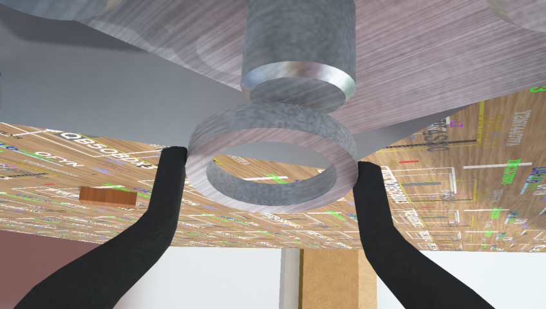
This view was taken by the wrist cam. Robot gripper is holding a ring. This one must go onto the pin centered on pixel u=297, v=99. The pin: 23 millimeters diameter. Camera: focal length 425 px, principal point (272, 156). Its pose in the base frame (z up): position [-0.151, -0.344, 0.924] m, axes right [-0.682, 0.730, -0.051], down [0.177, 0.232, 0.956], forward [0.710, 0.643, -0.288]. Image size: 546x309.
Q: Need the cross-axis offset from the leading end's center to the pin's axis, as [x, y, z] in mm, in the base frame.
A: [-18.1, -10.5, 0.0]
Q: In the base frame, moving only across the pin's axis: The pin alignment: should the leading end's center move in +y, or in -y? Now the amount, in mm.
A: 11 mm -y
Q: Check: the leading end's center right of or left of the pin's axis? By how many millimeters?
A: 5 mm left
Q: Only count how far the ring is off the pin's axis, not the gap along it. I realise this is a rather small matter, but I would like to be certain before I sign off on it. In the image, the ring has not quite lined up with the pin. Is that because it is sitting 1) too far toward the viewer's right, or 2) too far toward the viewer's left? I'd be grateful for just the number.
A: 2
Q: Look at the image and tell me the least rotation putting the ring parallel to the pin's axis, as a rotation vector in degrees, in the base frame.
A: [-9, 12, 0]
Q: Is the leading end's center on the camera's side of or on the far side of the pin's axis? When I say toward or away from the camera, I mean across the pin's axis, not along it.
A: far side
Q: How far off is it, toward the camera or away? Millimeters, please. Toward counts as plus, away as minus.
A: -20 mm
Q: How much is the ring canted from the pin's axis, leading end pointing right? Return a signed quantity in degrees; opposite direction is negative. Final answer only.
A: -1
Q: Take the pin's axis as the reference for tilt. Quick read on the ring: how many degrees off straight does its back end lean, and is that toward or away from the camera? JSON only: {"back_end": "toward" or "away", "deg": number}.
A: {"back_end": "toward", "deg": 15}
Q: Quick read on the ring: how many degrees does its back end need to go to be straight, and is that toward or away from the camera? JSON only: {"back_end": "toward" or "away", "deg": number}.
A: {"back_end": "away", "deg": 15}
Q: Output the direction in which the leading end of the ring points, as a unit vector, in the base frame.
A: [0.21, 0.16, -0.96]
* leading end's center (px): (272, 153)
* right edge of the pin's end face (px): (345, 101)
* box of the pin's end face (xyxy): [249, 76, 345, 117]
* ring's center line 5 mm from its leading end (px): (271, 171)
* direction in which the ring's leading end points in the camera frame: [0.03, -0.85, 0.53]
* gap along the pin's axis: 5 mm
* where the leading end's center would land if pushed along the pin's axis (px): (273, 133)
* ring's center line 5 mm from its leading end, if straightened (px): (271, 173)
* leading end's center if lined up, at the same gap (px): (296, 124)
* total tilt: 15°
